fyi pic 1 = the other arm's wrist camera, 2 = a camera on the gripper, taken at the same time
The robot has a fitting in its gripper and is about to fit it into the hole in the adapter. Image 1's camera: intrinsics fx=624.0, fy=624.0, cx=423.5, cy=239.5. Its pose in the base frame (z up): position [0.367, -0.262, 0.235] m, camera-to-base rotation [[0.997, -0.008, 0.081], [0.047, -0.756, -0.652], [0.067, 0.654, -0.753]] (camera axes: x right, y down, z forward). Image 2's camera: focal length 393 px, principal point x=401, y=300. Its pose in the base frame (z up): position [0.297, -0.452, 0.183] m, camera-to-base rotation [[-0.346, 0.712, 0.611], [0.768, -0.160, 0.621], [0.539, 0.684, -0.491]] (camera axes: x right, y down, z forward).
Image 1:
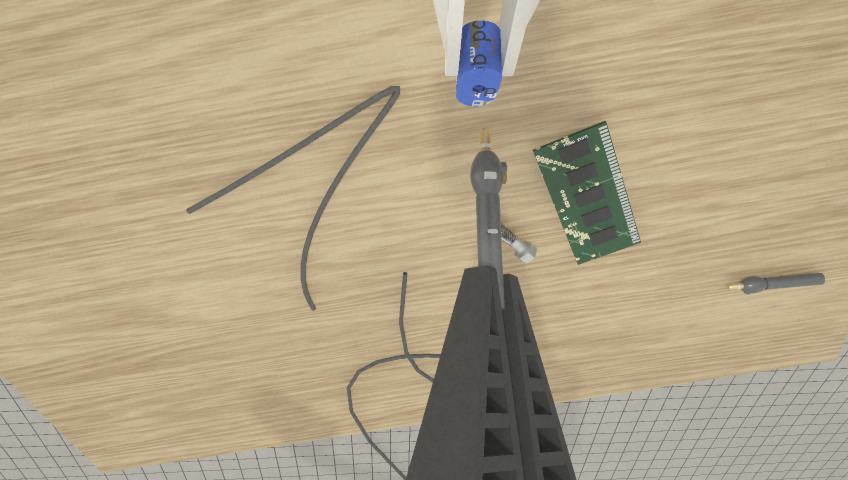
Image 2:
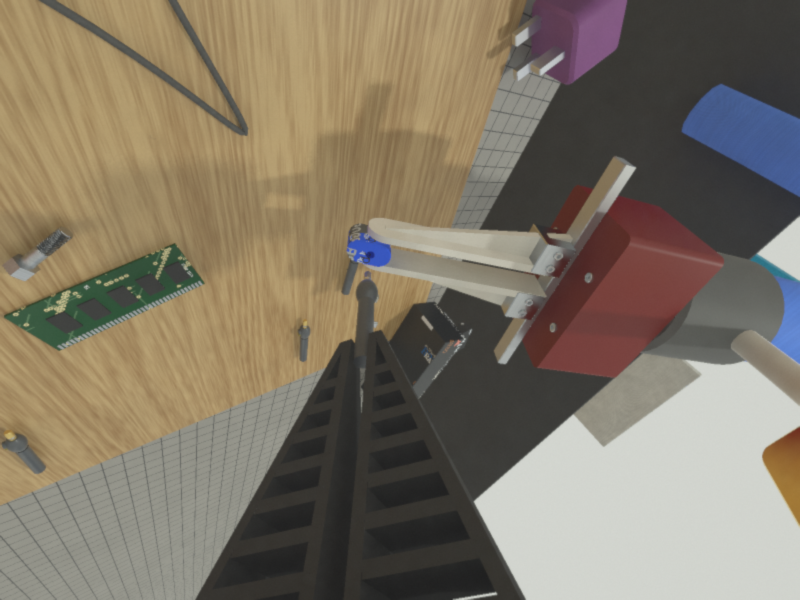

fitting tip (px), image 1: x=485, y=129
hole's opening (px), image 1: x=479, y=88
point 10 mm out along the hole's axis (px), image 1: x=479, y=119
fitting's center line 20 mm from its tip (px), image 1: x=487, y=196
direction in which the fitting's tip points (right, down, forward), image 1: [-0.01, -0.96, 0.27]
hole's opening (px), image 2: x=370, y=255
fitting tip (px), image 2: x=367, y=273
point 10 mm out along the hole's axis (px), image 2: x=370, y=267
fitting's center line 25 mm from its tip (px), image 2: x=365, y=310
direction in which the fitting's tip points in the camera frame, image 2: [-0.03, -0.64, 0.76]
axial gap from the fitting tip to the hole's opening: 13 mm
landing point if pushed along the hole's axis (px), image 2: x=368, y=257
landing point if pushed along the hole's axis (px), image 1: x=483, y=89
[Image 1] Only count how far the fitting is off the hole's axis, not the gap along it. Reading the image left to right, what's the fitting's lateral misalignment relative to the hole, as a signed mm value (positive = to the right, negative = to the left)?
+1 mm
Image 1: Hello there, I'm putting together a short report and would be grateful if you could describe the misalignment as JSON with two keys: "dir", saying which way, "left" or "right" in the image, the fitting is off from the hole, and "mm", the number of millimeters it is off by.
{"dir": "right", "mm": 1}
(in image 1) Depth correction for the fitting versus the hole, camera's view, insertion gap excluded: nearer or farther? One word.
nearer
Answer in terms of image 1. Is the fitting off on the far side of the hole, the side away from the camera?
Yes
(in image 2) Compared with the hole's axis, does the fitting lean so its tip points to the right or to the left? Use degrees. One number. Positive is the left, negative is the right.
-1
